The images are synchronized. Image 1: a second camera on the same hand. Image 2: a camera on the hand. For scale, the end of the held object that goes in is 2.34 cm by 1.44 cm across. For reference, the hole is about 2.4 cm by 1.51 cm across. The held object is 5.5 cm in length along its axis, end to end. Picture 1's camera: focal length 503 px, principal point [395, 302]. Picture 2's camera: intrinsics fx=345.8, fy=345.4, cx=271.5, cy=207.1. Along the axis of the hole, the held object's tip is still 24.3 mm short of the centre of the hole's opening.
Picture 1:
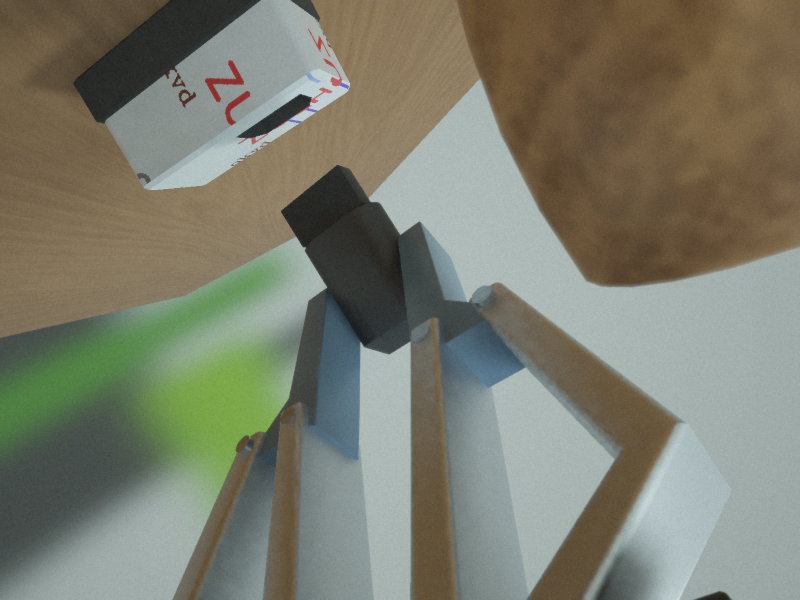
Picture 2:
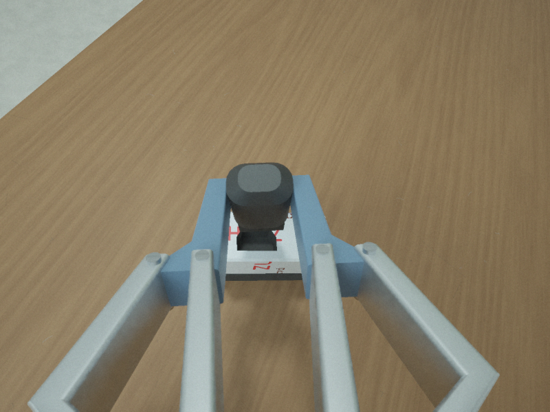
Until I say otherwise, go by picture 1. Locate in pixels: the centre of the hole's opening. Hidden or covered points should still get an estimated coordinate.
[278, 118]
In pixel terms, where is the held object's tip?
[319, 190]
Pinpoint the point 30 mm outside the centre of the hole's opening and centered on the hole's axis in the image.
[326, 207]
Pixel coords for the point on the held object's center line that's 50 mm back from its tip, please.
[404, 326]
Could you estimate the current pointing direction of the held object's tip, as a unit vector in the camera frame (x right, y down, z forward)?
[-0.53, -0.84, 0.07]
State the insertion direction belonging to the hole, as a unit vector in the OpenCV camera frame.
[-0.47, -0.87, -0.14]
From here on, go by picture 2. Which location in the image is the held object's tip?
[261, 218]
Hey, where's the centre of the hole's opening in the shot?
[256, 239]
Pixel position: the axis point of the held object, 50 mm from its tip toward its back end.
[259, 182]
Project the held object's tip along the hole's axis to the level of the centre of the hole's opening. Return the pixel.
[256, 237]
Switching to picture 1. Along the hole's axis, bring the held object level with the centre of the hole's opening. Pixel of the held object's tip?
[279, 118]
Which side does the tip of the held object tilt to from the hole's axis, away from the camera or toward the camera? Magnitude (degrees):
Away, 13°
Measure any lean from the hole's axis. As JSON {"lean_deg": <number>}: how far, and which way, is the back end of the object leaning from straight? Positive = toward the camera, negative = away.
{"lean_deg": 13}
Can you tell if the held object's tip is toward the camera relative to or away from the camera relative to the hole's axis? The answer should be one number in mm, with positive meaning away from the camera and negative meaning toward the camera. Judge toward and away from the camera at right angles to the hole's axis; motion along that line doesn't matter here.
1.3
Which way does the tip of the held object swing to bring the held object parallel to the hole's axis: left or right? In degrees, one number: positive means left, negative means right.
-3
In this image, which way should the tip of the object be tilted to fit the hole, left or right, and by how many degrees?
Right, 3 degrees
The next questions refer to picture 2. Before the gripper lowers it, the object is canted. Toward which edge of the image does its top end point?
Left
